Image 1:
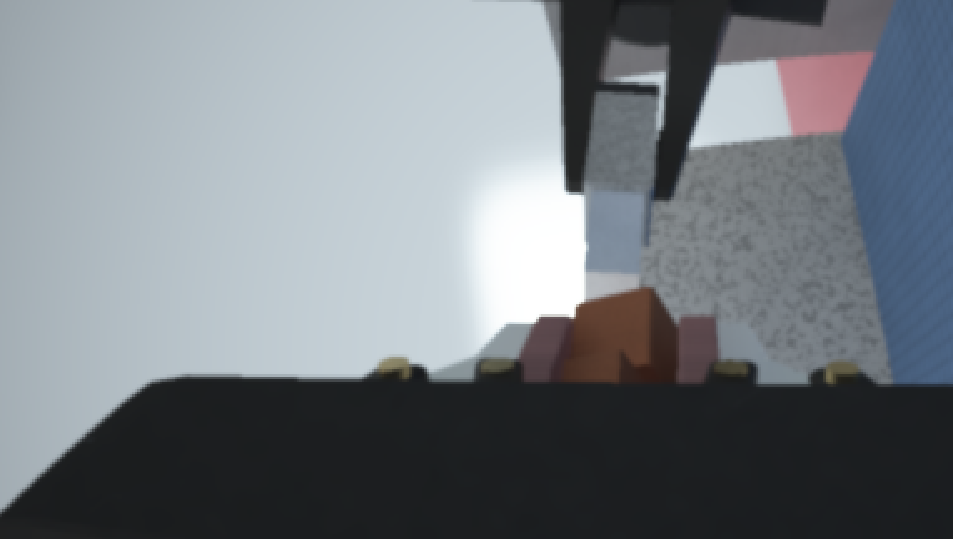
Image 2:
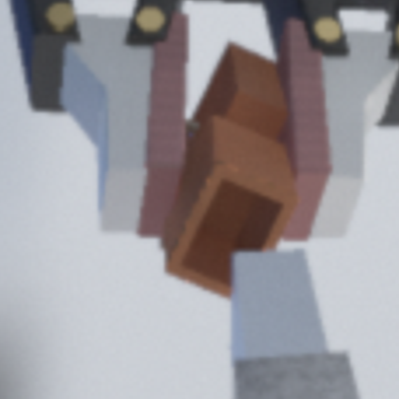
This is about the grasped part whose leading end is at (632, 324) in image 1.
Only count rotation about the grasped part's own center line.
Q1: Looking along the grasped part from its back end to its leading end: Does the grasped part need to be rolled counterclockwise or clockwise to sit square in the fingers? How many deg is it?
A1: clockwise, 21 degrees
